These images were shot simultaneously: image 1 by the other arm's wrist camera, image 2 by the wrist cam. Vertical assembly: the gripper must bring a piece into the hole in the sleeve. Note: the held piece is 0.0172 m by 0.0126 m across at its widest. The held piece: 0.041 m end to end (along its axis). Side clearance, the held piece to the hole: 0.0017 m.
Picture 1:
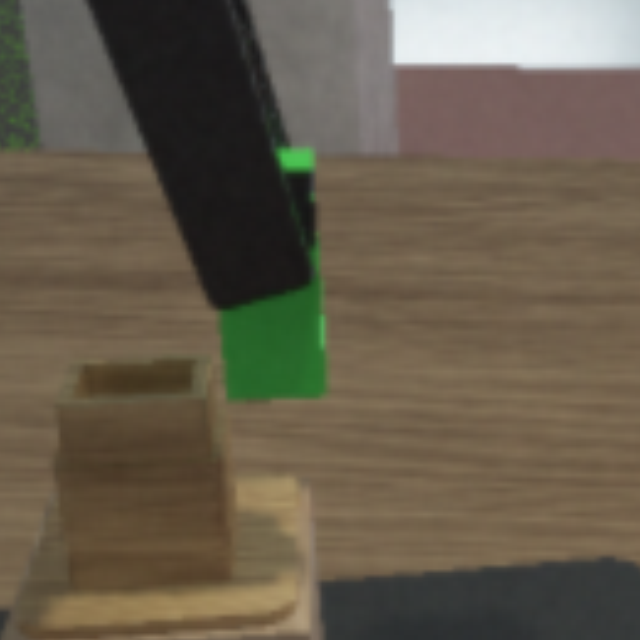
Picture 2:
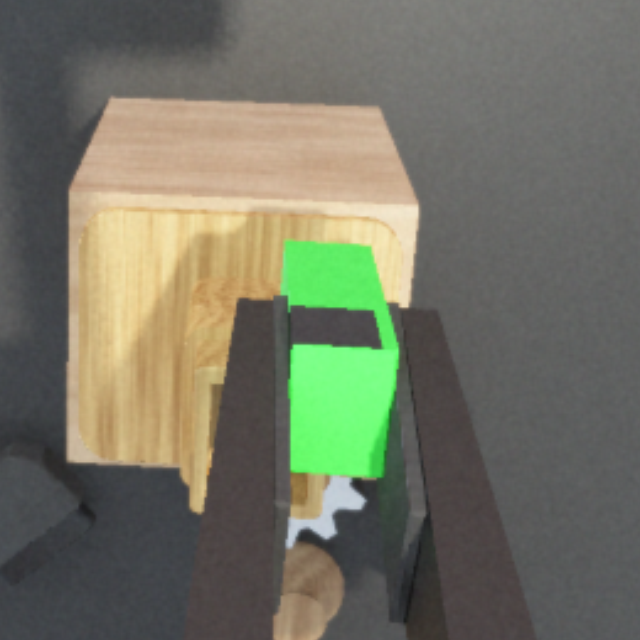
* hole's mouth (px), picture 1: (135, 377)
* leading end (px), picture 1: (278, 386)
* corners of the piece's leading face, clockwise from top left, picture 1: (233, 375), (325, 371), (324, 397), (229, 402)
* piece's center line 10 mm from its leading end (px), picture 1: (274, 333)
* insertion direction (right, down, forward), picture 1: [0.01, 0.91, 0.42]
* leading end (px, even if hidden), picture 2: (322, 296)
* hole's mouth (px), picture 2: (259, 445)
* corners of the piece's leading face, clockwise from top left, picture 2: (287, 241), (367, 246), (357, 348), (278, 344)
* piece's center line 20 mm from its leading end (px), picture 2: (329, 347)
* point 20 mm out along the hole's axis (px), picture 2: (260, 508)
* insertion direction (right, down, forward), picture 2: [0.09, -0.37, 0.93]
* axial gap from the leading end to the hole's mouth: 0.2 mm
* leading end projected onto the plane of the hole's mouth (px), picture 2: (322, 295)
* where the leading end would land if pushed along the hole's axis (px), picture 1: (278, 387)
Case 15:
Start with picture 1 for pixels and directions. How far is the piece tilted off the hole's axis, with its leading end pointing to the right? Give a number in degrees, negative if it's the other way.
0
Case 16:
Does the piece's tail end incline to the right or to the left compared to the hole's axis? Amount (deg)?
0°
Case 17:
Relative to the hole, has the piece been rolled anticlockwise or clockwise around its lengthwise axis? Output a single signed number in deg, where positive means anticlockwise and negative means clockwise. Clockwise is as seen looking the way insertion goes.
-1
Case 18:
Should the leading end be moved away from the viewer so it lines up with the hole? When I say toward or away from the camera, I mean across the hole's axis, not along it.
yes
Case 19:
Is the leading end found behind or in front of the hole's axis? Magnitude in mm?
10.6 mm in front
